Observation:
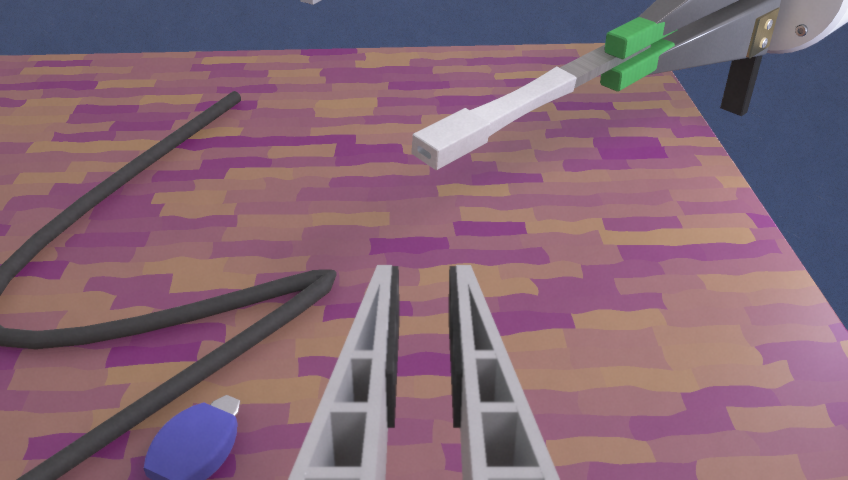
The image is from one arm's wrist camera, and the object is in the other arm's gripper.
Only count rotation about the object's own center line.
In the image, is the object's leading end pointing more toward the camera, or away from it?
Toward

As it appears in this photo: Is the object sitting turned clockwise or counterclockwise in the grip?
Clockwise

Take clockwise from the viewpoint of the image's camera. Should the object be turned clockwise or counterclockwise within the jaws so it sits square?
Counterclockwise

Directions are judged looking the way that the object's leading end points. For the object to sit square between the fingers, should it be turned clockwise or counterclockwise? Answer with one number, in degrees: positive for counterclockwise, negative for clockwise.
-6.4
